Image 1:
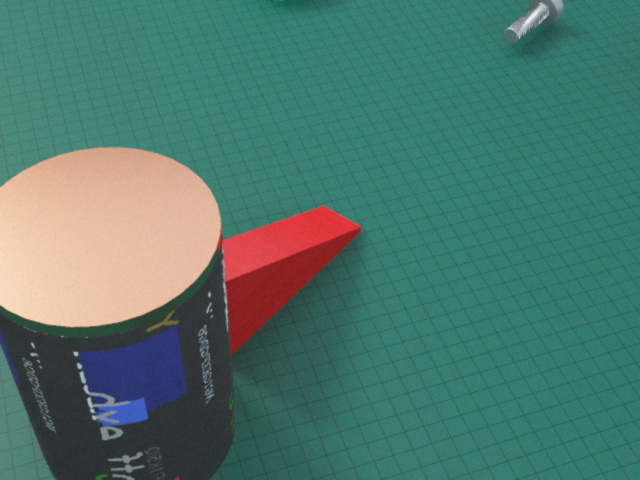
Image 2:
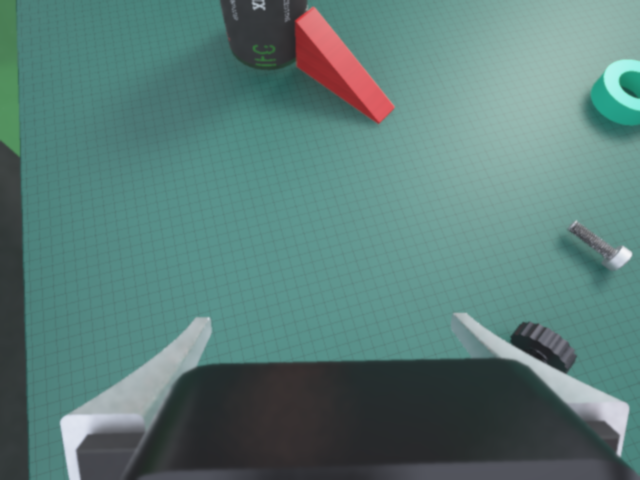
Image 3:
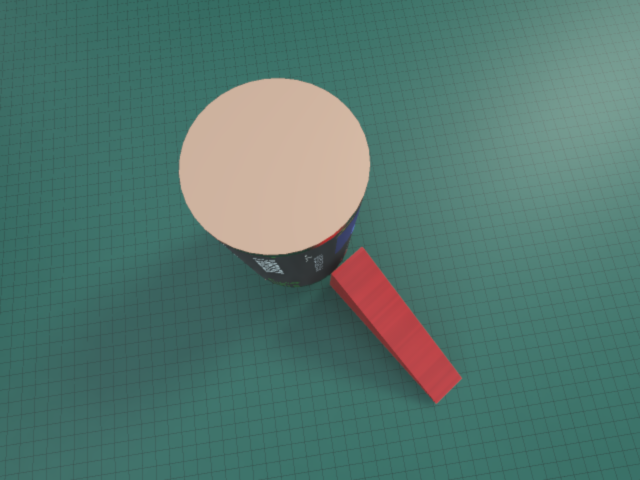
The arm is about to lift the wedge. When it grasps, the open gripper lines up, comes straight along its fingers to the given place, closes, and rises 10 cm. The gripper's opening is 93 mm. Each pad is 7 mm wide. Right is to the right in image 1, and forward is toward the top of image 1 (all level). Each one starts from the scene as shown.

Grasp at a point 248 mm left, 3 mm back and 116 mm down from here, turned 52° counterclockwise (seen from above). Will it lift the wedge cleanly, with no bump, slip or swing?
Yes.

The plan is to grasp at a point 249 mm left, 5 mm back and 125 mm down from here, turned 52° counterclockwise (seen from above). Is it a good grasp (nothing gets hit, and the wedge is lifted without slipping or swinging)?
Yes

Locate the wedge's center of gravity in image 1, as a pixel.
(255, 275)

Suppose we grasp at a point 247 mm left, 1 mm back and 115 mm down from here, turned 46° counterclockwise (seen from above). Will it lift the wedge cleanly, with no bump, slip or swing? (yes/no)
yes
